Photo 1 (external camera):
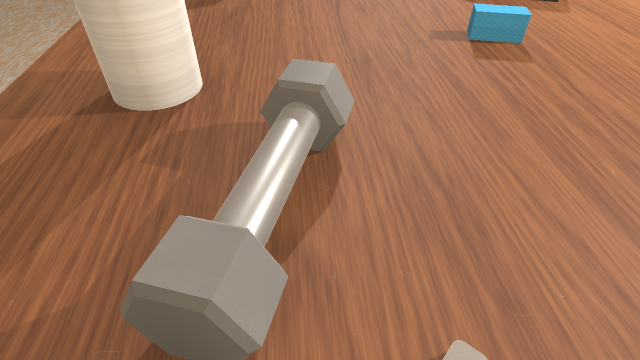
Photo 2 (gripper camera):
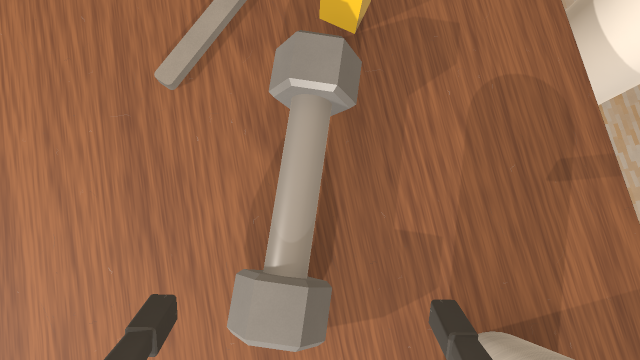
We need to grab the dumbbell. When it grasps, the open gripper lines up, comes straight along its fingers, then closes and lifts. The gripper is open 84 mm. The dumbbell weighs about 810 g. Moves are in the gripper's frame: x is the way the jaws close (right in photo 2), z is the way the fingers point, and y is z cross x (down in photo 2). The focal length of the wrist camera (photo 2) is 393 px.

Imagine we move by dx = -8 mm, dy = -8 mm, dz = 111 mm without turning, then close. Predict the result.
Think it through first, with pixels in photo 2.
Open fingertips: [224, 191] and [364, 195]
Their height above the table: 8 mm
Way in: clear.
The fingers overlap it by 32 mm from their tips.
Width at the pads: 24 mm
Once gripped, the pads press on it about 10° from head-on.
Weight: about 810 g
Center of mass: [298, 185]
The pads can hold that.
Answer: It's held firmly, and lifts cleanly.

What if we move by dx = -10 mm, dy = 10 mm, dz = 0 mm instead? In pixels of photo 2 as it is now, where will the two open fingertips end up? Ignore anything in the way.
[147, 332] and [396, 336]

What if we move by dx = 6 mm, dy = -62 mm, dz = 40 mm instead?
[218, 109] and [431, 116]

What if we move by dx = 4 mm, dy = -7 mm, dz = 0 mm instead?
[187, 288] and [442, 292]

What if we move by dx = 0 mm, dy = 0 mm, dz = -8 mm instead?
[168, 322] and [437, 326]
